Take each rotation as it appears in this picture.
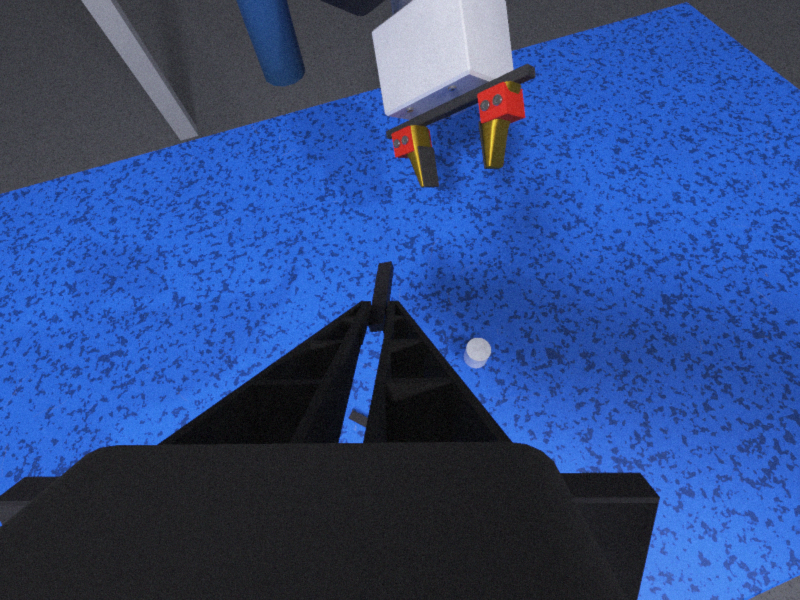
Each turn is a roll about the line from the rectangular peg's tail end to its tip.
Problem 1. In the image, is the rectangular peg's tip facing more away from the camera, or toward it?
away
